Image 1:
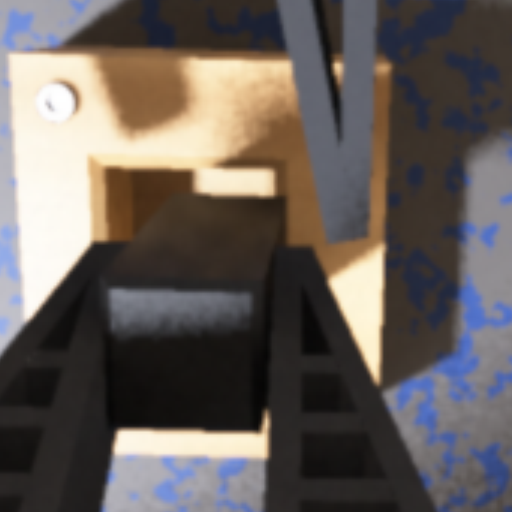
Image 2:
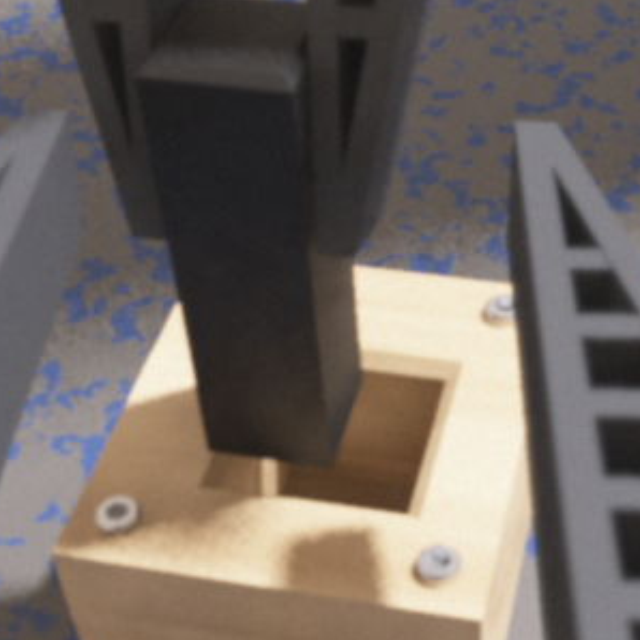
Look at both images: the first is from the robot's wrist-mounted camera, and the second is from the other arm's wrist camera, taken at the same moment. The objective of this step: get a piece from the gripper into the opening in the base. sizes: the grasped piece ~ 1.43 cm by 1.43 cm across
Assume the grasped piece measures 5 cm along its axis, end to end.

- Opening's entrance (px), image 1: [188, 255]
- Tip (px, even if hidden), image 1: [231, 249]
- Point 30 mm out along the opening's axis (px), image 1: [154, 312]
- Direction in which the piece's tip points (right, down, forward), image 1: [0.00, -0.35, 0.94]
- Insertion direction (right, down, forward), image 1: [0.00, -0.35, 0.94]
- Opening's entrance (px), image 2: [336, 421]
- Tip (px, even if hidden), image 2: [288, 420]
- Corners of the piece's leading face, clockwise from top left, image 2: [252, 376], [353, 390], [326, 467], [219, 452]
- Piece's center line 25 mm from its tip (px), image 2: [265, 251]
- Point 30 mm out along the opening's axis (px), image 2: [315, 213]
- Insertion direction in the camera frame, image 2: [0.01, 0.72, 0.69]
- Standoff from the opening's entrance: 0.1 mm
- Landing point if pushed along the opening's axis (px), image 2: [288, 421]
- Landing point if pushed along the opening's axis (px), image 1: [231, 249]
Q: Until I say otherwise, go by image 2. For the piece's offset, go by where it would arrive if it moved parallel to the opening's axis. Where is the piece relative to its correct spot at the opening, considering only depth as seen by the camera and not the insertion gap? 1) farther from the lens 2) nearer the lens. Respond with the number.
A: 1
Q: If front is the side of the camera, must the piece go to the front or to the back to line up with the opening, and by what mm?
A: To the front, 1.0 mm.
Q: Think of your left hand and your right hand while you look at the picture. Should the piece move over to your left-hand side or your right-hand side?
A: It should move over to the right-hand side.
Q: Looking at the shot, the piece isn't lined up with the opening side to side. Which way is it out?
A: Left
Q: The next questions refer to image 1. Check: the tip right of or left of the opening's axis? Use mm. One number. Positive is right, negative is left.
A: 5.5
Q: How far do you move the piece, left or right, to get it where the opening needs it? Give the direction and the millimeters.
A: 5.5 mm left
